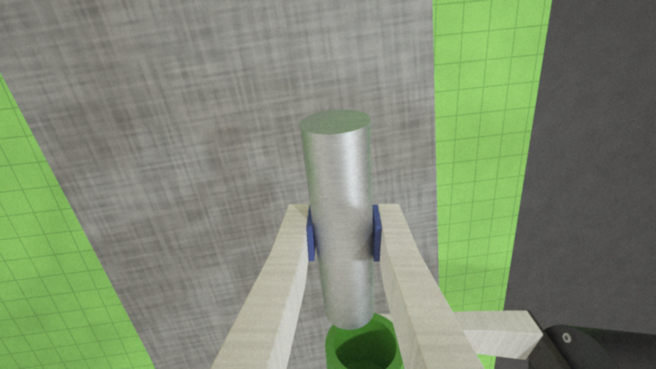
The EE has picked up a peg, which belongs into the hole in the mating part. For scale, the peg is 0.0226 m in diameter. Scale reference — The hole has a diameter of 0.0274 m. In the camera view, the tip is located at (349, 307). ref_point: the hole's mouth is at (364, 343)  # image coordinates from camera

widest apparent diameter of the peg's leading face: 50 px
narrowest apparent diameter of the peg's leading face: 42 px
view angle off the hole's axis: 36 degrees
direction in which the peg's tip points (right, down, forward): [0.09, 0.87, 0.49]
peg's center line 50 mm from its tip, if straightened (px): (346, 214)
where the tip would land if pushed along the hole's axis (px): (349, 324)
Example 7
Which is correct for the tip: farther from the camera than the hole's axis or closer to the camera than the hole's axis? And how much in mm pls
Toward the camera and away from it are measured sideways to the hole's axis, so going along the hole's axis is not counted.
farther, 9.6 mm
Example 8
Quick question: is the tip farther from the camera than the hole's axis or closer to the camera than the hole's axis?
farther
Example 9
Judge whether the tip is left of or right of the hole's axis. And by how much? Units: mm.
left, 6.5 mm
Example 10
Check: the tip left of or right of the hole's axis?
left
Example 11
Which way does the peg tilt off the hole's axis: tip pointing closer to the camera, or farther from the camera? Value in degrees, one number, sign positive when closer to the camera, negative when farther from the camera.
-3
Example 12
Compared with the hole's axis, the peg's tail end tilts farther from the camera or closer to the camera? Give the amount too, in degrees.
closer, 3 degrees
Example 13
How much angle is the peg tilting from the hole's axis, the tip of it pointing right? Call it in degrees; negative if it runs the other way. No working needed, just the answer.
2
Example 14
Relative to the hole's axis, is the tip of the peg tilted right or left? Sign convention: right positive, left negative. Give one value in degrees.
2
